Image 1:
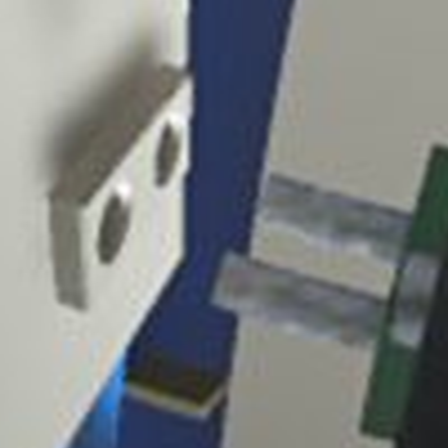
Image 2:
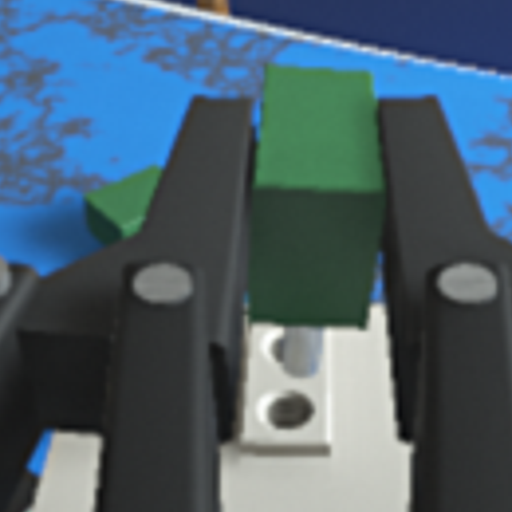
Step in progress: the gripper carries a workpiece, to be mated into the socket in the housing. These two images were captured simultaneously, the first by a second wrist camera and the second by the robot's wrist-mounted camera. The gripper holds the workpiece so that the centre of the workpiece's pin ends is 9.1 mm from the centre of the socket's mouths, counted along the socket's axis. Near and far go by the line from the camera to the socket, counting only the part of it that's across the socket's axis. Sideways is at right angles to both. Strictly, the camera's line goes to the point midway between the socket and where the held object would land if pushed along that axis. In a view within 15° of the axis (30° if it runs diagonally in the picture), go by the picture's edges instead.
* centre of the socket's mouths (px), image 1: (143, 185)
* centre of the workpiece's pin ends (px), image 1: (245, 236)
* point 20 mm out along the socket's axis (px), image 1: (378, 248)
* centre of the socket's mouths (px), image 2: (287, 376)
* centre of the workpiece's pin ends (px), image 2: (301, 331)
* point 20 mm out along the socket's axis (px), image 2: (284, 266)
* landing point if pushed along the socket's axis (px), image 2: (301, 378)
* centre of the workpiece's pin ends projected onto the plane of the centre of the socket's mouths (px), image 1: (142, 205)

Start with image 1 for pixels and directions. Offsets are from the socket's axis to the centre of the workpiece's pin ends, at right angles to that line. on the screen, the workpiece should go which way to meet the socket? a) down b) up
b

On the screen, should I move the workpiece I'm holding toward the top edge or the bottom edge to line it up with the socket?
top

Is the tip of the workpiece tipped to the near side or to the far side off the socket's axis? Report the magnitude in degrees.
3° to the near side

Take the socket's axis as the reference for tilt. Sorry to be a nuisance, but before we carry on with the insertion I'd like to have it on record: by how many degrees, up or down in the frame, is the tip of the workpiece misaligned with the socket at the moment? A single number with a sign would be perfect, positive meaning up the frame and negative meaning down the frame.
+3°

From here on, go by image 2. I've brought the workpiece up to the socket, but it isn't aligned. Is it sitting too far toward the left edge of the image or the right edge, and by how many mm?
The right edge, 1.9 mm

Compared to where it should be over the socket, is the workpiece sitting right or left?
right
